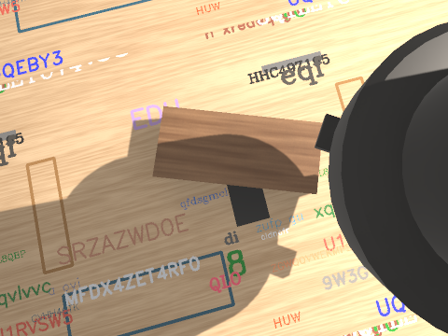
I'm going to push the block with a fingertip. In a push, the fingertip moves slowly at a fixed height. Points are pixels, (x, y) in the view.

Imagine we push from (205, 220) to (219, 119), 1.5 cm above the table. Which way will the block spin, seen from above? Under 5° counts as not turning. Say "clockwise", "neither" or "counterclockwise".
clockwise

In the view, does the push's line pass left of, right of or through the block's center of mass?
Left of it

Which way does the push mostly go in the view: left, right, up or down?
up
